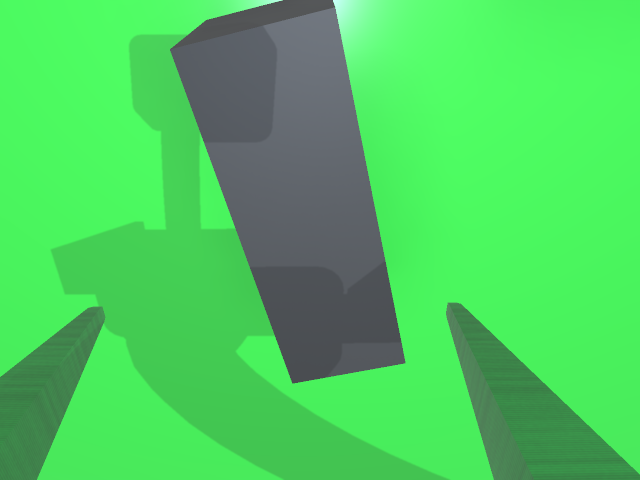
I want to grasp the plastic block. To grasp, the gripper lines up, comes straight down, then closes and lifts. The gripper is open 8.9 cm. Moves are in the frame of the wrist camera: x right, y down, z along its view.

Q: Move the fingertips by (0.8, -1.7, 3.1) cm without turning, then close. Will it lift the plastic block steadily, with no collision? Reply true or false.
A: false

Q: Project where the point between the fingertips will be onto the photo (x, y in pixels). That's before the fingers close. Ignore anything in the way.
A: (309, 243)

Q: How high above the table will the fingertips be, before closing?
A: 6.4 cm

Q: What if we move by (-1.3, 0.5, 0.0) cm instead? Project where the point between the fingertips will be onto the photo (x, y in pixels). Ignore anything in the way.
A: (225, 328)

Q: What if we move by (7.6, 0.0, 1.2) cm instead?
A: (546, 303)

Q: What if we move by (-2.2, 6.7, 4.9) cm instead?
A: (226, 479)

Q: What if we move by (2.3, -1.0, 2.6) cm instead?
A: (358, 264)
